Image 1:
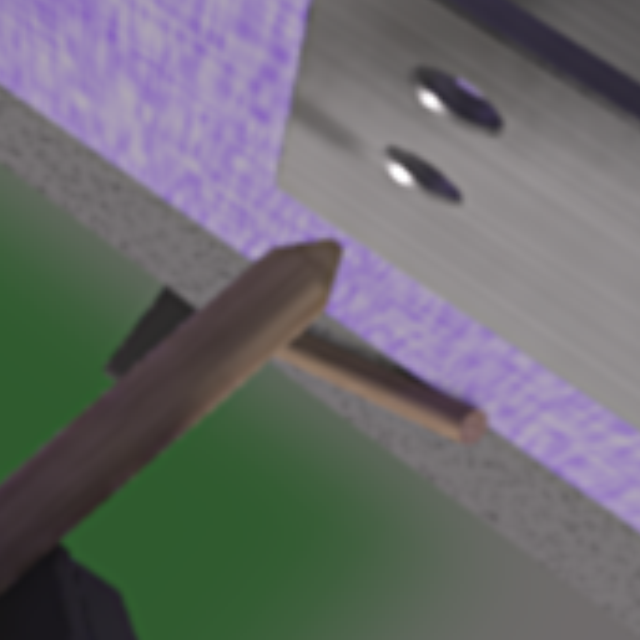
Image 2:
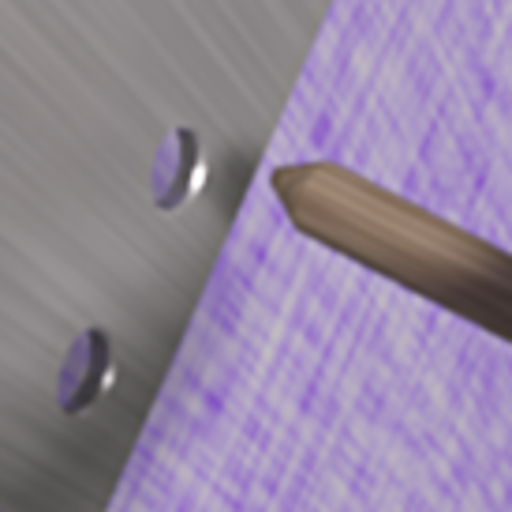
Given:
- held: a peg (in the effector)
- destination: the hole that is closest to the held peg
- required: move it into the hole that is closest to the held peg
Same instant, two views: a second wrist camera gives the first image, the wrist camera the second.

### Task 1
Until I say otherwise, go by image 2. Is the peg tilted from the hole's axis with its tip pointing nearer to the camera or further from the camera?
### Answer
Nearer
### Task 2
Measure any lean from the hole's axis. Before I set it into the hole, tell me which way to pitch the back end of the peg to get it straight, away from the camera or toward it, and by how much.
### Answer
Toward the camera by 8°
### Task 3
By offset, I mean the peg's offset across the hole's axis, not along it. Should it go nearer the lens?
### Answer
Yes
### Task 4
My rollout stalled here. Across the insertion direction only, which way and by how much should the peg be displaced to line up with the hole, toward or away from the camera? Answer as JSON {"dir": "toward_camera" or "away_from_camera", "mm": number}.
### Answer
{"dir": "toward_camera", "mm": 3}
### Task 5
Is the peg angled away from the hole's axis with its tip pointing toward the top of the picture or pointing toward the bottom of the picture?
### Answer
Up
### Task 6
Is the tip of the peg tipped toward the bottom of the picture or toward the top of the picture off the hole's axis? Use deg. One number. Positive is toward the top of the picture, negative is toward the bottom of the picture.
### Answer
+10
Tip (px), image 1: (336, 245)
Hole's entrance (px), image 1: (421, 176)
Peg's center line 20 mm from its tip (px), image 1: (138, 418)
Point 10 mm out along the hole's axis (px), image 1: (336, 286)
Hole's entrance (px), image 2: (178, 170)
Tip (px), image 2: (273, 174)
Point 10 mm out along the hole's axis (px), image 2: (285, 202)
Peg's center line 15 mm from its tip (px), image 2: (434, 259)
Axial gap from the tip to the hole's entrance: 7 mm
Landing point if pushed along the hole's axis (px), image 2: (201, 153)
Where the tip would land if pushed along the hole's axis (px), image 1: (394, 170)
